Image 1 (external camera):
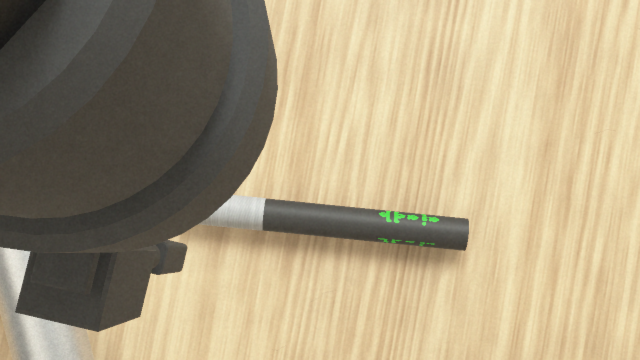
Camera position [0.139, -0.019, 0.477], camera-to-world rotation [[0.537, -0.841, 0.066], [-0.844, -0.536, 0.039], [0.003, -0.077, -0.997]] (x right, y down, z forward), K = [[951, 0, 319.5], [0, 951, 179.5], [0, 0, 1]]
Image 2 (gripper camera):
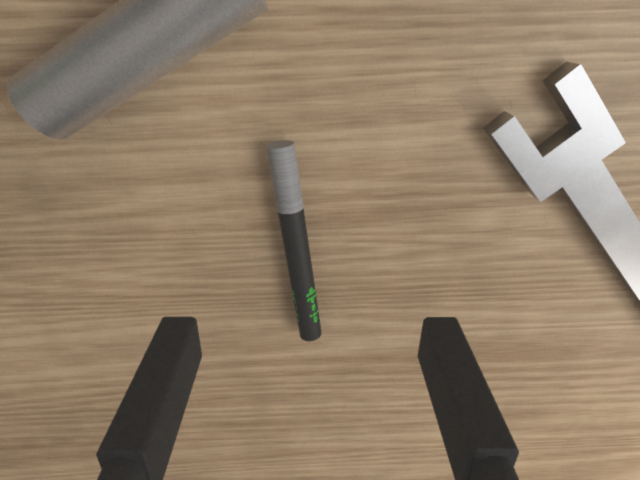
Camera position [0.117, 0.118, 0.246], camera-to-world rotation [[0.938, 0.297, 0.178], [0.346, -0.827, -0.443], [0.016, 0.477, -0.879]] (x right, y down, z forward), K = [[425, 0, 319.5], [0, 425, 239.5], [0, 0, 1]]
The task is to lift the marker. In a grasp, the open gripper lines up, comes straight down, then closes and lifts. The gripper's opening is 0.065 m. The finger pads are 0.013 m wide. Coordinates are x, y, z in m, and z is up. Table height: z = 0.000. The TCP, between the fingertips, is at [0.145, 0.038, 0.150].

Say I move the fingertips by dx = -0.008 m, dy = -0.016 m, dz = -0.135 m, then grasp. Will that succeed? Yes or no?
No

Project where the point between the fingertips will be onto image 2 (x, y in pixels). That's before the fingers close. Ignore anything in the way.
[289, 199]

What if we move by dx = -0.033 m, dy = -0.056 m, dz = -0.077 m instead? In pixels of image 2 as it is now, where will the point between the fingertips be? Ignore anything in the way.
[210, 297]

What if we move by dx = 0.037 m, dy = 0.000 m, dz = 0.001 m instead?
[421, 368]

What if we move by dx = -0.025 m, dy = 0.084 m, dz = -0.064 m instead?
[326, 2]

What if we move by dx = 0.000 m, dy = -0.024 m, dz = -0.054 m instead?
[291, 291]
